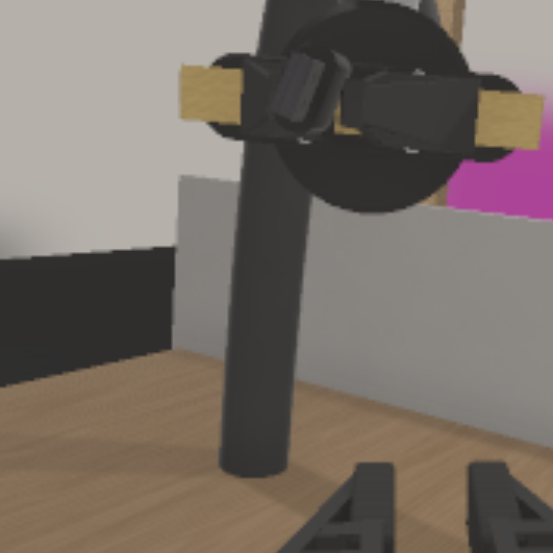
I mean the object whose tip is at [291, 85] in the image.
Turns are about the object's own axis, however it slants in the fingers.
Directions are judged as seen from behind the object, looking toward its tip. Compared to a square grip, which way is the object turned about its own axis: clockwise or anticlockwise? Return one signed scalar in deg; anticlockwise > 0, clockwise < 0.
18

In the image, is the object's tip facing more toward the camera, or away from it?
Toward
